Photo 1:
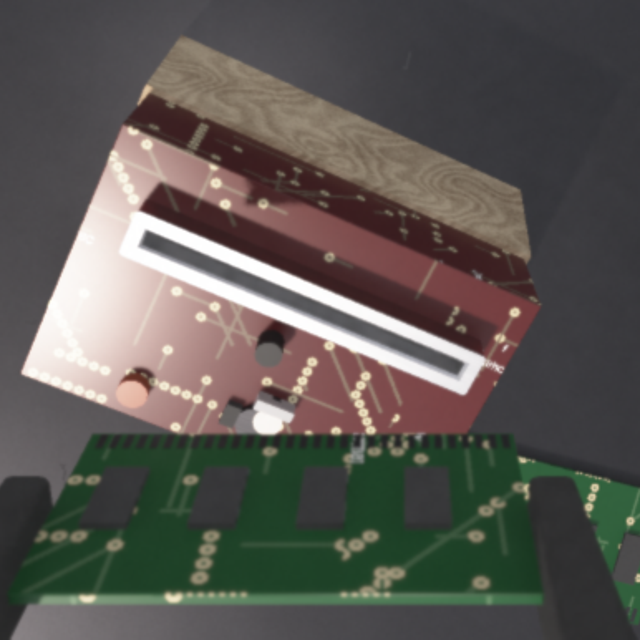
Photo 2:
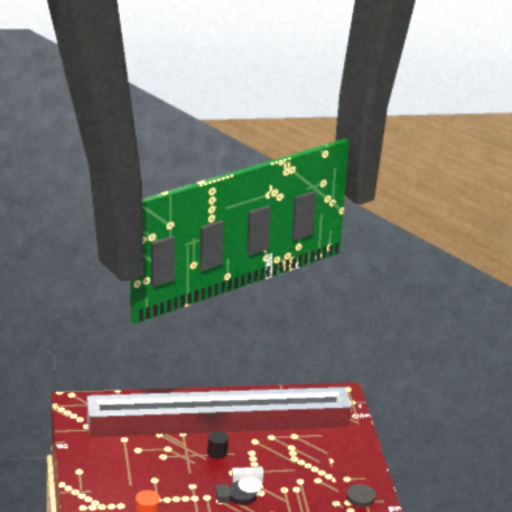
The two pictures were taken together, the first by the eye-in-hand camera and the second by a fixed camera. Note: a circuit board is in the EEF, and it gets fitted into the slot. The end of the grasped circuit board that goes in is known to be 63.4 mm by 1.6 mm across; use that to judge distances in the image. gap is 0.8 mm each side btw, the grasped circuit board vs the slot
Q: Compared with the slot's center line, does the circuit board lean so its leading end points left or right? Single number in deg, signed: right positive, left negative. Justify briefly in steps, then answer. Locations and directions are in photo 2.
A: Leading end at (239, 286)
30 mm back along its center line: (242, 184)
If it were straight, that would be at (247, 184)
The difference has a component of 4.5 px left
At about 4.1 px/mm, that's 4.5 / 4.1 = 1.1 mm
Its tail end leans asin(1.1 / 30) = 2° that way, so its leading end points right
So: +2
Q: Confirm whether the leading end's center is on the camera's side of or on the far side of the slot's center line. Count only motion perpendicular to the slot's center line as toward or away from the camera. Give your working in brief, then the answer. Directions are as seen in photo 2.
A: Photo 2: leading end at (239, 286), slot at (220, 401)
Photo 1: leading end at (303, 437), slot at (307, 307)
Let g be the gap along the axis, d the offset away from photo 2's camera, and s the offset to the right in photo 2
s ≈ 2.7 mm
In photo 2 it looks 29.8 mm out along the axis: 0.8 g + 0.6 d = 29.8
In photo 1 it looks 19.4 mm out along the axis: 0.45 g - 0.79 d + 0.42 s = 19.4
Solving: g = 38.3 mm, d = -1.3 mm
So: camera's side
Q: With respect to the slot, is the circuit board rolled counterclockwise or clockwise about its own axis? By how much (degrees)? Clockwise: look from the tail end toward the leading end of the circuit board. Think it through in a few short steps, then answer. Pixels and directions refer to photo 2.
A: Across its leading end, its midline runs from (136, 322) to (335, 253)
Matched to the slot, that would run from (119, 292) to (356, 280)
So it's rolled about 26° counterclockwise
So: 26° counterclockwise
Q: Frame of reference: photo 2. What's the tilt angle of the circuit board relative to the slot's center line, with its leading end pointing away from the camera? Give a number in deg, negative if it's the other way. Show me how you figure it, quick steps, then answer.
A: If it were straight, the circuit board would be seen about 57° from end-on
It's seen about 56° from end-on
Its tail end leans 57 - 56 = 1° towards the camera, so its leading end points away from the camera
So: +1
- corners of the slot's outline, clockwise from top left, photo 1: (146, 231), (465, 364), (458, 377), (140, 246)
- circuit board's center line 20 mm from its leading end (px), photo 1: (288, 523)
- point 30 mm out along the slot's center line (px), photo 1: (296, 393)
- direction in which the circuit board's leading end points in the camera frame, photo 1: [0.00, -0.32, 0.95]
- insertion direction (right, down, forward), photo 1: [-0.04, -0.33, 0.94]
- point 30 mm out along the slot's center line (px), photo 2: (227, 309)
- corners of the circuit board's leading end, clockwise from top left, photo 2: (134, 320), (333, 252), (337, 254), (138, 323)
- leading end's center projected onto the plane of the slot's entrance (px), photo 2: (230, 405)
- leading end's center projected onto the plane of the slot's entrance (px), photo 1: (315, 319)
